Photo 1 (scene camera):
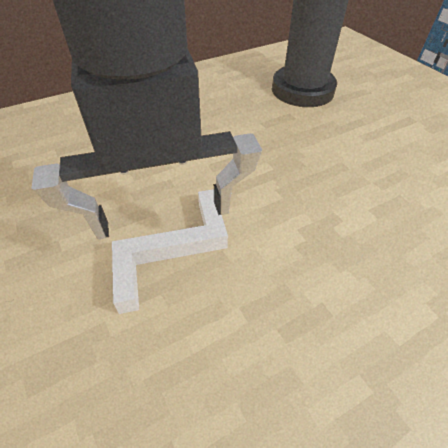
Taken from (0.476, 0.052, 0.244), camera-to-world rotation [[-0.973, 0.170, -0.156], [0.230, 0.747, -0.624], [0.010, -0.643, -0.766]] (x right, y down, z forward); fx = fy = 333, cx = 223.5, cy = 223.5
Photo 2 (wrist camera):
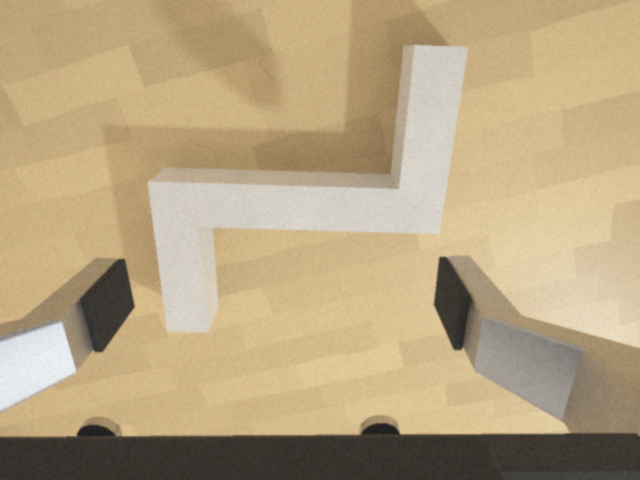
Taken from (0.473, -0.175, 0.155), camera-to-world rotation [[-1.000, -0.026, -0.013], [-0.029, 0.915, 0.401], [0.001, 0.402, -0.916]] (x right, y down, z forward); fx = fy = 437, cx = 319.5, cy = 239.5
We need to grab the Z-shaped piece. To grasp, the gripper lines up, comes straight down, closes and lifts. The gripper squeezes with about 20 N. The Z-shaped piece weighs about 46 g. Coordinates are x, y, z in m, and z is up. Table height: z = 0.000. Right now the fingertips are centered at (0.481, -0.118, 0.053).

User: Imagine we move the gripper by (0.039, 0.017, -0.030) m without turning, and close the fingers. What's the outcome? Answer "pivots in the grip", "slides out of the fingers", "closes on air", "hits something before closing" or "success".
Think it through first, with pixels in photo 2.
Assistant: Open fingertips: (57, 278) and (293, 277)
Their height above the table: 0.023 m
Way in: clear.
Between the pads: nothing. They close 0.005 m short of it.
Answer: closes on air
